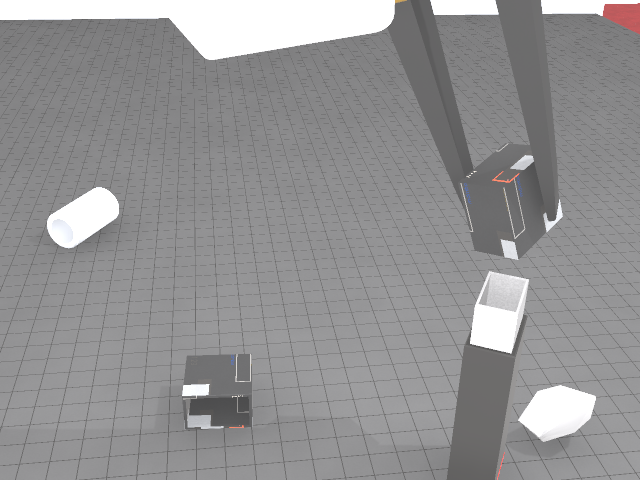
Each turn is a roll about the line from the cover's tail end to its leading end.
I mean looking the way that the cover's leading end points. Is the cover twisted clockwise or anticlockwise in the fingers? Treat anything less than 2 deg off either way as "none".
Clockwise
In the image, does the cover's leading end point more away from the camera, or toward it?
Away
